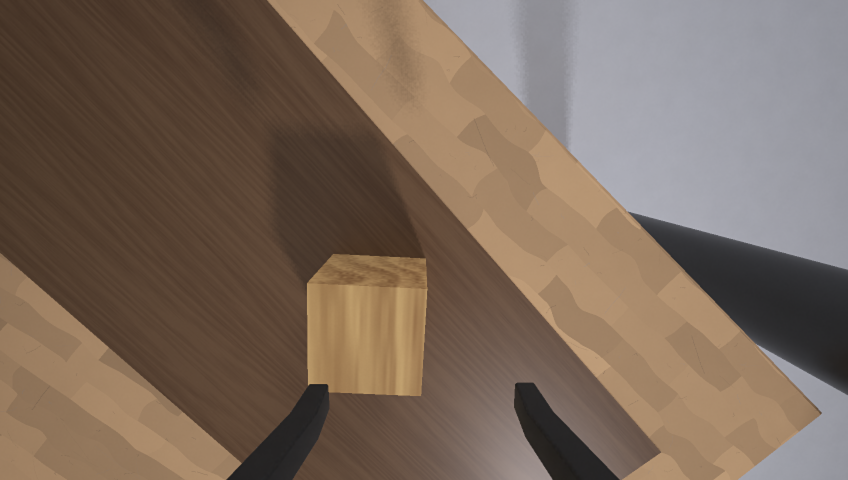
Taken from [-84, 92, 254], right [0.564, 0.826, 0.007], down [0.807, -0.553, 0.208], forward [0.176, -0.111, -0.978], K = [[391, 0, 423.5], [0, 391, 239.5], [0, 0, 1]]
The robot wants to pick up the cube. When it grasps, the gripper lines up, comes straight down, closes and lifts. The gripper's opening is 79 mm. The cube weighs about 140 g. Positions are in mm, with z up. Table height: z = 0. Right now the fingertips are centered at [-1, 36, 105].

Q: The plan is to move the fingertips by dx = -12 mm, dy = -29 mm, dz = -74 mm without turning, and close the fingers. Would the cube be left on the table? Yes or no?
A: No
